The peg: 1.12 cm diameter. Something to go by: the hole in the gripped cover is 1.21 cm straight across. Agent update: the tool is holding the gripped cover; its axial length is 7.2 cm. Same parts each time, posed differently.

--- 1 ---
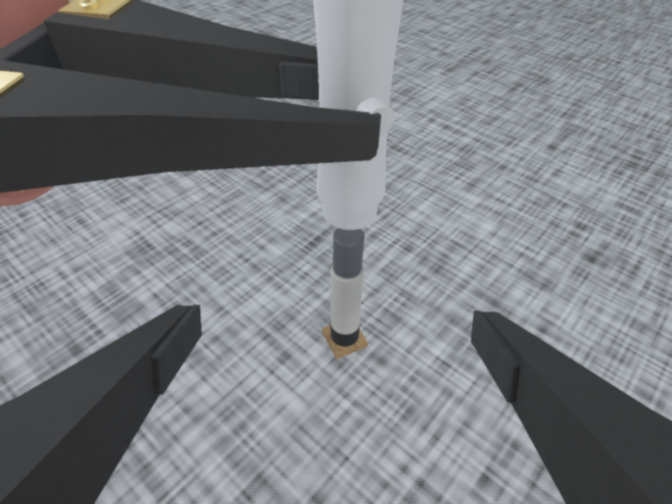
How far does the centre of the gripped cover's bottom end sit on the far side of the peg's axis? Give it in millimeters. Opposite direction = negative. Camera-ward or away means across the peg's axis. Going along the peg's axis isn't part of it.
0.0

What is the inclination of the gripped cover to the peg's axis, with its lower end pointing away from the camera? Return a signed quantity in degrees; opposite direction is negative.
0

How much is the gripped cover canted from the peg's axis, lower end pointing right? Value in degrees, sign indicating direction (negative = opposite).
0
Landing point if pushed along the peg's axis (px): (348, 234)
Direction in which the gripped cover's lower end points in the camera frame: [-0.01, 0.70, 0.71]

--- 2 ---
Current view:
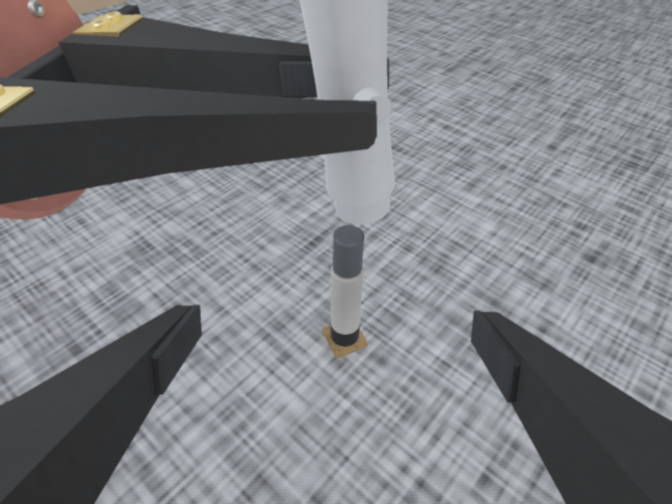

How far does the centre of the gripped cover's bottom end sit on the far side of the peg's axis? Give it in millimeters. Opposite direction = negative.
1.0

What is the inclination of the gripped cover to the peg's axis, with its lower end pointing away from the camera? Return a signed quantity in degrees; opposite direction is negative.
0

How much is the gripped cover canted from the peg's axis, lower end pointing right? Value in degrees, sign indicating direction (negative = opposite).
7
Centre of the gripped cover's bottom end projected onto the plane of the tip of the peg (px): (360, 232)
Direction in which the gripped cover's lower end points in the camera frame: [0.11, 0.71, 0.70]

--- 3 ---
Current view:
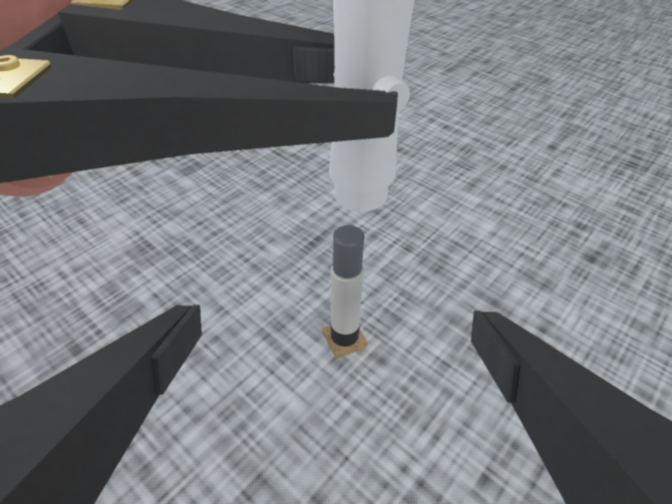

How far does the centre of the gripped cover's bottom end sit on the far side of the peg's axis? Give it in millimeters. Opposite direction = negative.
7.8

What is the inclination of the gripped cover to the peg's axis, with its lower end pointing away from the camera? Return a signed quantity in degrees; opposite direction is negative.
-2

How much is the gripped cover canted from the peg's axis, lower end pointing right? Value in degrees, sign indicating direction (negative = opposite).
0
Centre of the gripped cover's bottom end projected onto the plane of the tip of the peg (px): (359, 219)
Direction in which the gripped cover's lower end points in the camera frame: [-0.02, 0.73, 0.69]

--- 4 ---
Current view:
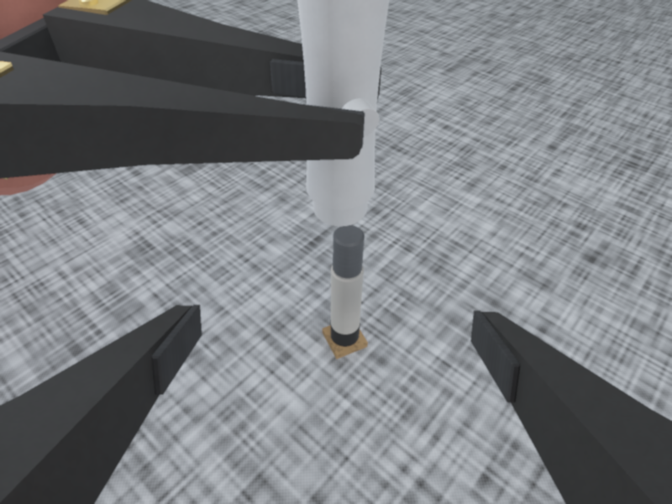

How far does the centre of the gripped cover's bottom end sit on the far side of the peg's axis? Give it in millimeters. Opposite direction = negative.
1.1

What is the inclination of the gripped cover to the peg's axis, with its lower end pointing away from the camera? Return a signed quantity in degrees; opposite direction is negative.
3

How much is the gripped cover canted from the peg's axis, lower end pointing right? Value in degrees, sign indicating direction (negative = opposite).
0
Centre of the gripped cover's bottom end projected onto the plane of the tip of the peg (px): (339, 231)
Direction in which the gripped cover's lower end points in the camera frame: [0.00, 0.66, 0.75]

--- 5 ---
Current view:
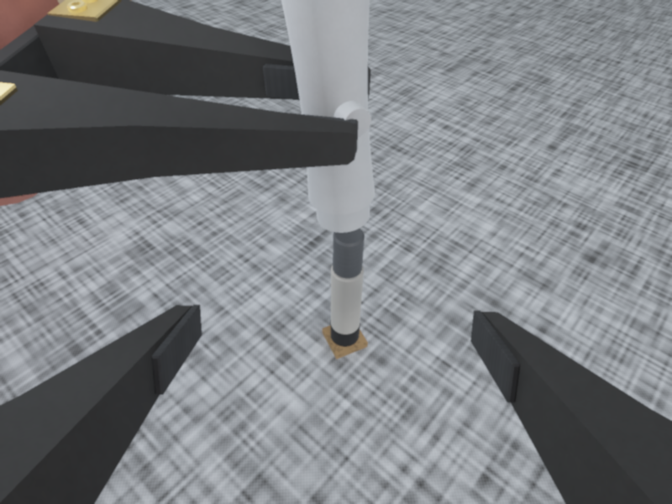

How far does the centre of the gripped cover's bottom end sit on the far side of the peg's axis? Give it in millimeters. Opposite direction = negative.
2.2

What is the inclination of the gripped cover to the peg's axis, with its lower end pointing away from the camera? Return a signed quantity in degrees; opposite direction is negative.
-2

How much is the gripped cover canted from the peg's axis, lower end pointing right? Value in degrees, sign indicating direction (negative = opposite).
5
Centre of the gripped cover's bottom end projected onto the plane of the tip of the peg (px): (342, 229)
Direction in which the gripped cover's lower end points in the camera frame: [0.07, 0.73, 0.68]

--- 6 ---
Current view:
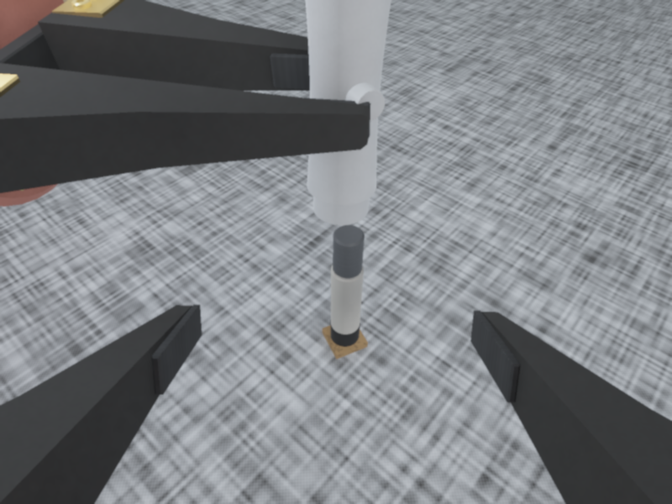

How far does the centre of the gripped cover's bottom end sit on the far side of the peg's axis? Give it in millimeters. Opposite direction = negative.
-1.3

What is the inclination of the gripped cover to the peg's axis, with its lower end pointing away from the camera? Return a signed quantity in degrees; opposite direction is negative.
-4

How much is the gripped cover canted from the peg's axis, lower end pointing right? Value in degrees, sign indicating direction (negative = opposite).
-1
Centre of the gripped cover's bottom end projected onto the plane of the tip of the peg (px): (340, 236)
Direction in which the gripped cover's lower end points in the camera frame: [-0.02, 0.75, 0.66]

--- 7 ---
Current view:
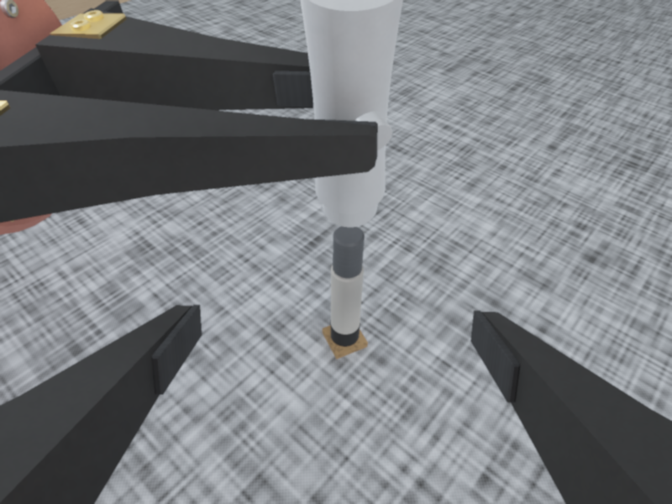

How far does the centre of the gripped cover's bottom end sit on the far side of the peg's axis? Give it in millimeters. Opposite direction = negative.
0.0

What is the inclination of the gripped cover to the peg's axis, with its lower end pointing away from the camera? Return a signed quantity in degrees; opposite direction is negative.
11

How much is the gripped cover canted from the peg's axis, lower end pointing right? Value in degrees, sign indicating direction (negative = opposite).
1
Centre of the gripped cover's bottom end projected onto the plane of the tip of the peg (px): (348, 234)
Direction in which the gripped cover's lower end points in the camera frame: [0.02, 0.56, 0.83]

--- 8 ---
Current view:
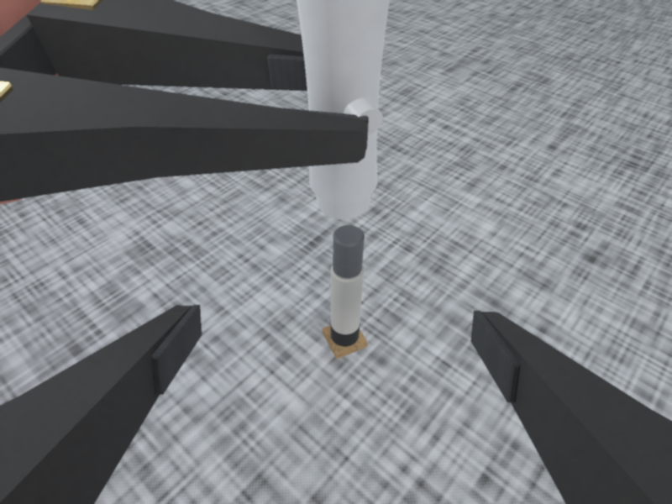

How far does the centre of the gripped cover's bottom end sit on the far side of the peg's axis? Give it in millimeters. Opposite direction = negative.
4.4

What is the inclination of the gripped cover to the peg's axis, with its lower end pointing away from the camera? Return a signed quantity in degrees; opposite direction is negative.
7

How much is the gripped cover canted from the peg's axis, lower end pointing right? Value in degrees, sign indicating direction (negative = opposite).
1
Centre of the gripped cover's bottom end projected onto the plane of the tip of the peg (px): (342, 225)
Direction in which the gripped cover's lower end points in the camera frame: [0.01, 0.61, 0.79]
